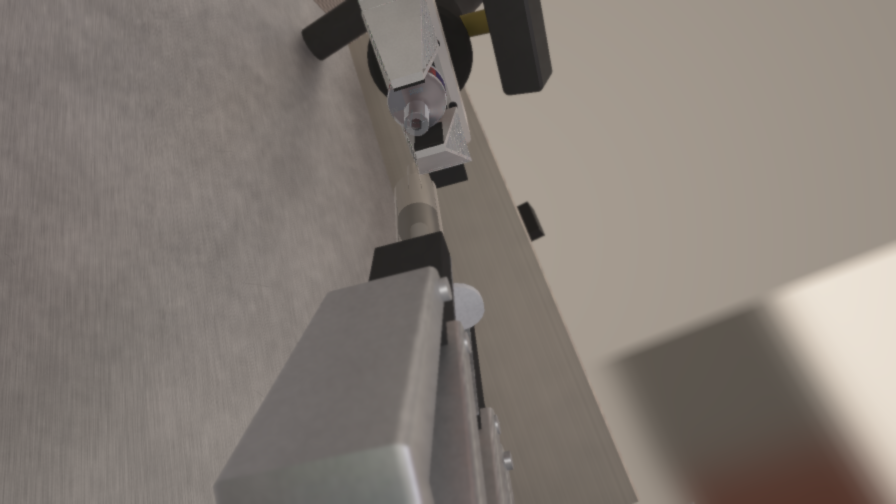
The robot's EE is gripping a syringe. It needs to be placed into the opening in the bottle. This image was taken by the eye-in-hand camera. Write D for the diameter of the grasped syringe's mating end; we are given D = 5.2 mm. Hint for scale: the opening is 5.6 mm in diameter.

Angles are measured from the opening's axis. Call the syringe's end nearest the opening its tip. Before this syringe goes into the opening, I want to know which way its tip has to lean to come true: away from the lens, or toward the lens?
Away from the lens
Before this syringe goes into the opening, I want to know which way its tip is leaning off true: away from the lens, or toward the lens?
Toward the lens
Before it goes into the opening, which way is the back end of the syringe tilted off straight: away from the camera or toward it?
The back end is tilted 4° away from the camera.
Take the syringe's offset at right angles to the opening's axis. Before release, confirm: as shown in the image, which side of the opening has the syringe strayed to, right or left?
Left
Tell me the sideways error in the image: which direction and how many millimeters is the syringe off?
Left, 0.9 mm
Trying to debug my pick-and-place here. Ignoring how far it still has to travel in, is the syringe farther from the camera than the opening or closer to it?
Farther
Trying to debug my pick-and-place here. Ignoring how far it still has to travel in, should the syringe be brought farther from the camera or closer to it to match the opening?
Closer
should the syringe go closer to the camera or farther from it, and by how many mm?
closer to the camera, 3.1 mm
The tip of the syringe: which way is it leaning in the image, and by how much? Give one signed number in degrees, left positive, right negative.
4°
